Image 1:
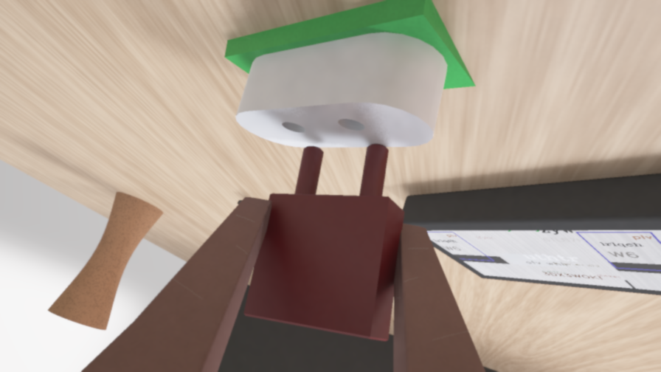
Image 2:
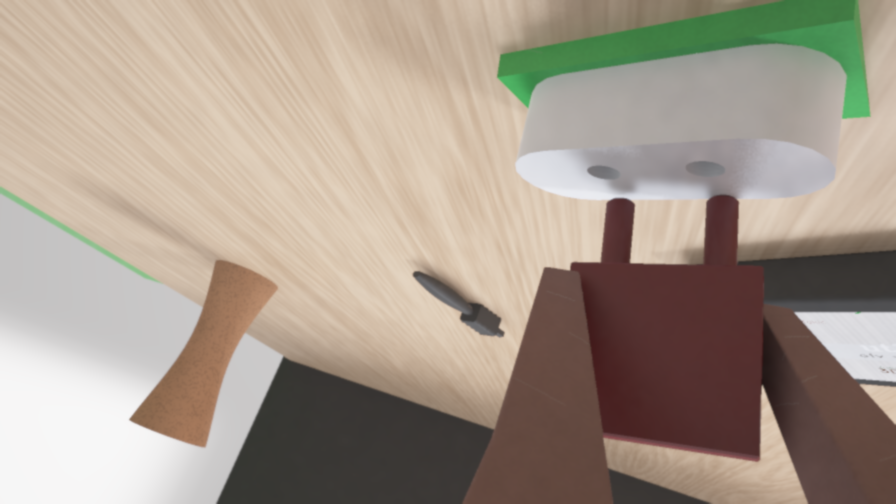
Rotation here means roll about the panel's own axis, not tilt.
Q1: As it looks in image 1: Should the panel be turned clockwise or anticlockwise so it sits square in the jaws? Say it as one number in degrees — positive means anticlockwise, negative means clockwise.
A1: -28.0
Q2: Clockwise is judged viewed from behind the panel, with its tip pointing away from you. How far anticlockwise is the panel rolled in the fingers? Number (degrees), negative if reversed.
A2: 28.0
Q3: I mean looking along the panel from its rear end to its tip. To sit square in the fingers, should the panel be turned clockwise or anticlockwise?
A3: Clockwise
